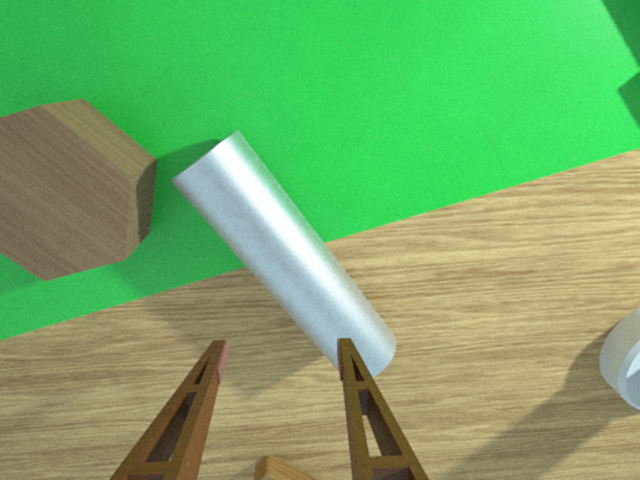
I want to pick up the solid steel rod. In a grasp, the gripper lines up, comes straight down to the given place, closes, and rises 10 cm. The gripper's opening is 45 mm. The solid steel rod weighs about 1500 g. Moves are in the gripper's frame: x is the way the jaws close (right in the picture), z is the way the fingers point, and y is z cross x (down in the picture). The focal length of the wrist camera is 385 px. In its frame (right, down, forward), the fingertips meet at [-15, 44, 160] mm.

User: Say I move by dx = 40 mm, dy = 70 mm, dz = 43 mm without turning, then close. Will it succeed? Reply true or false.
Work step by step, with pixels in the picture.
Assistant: Open fingertips: [319, 391] and [395, 390]
Their height above the table: 37 mm
Way in: clear.
Between the pads: nothing. They close 5 mm to the side of it.
Answer: false
